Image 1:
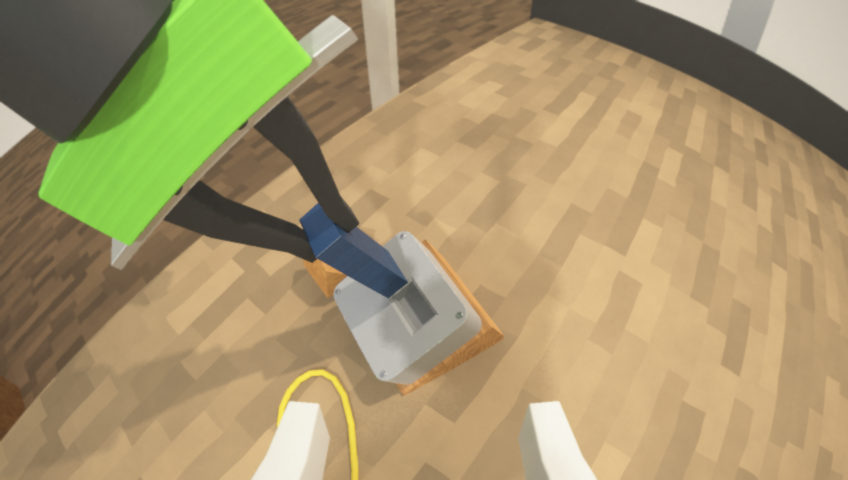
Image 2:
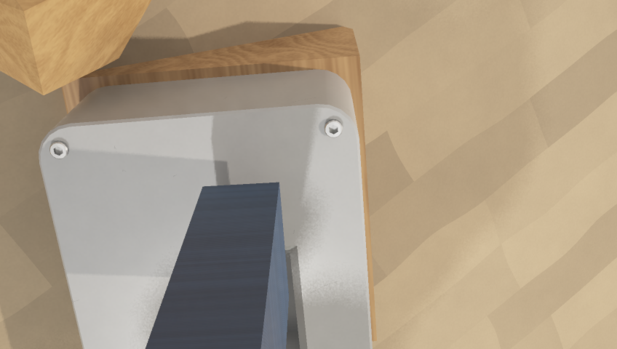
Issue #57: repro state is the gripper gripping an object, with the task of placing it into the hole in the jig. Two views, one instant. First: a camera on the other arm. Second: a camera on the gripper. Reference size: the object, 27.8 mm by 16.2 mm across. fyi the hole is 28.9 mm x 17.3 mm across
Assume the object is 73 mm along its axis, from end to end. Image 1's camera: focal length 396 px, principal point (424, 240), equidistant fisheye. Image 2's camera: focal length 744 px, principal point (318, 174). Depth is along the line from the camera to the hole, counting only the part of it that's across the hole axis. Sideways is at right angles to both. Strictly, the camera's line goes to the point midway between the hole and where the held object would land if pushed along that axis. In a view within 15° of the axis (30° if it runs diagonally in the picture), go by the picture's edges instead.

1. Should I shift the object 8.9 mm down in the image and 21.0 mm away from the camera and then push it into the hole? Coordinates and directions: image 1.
Not yet. That move goes the wrong way. Move the object 8.9 mm down in the image and 21.0 mm towards the camera. Then slide it straight in.
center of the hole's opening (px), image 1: (411, 305)
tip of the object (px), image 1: (388, 274)
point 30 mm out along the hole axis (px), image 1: (388, 292)
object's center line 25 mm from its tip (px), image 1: (368, 260)
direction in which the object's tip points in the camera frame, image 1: [0.40, 0.38, 0.83]
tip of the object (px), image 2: (247, 242)
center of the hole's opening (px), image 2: (259, 309)
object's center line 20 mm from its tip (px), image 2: (238, 289)
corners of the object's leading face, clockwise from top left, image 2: (202, 185), (279, 181), (289, 295), (217, 299)
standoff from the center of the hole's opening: 9.1 mm
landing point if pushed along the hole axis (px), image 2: (250, 224)
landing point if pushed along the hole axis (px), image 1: (395, 278)

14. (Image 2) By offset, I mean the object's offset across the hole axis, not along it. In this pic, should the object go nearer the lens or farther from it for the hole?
Farther

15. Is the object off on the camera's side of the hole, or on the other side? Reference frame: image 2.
the camera's side

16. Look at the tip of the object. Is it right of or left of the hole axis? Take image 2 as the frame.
left

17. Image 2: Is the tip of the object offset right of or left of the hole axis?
left
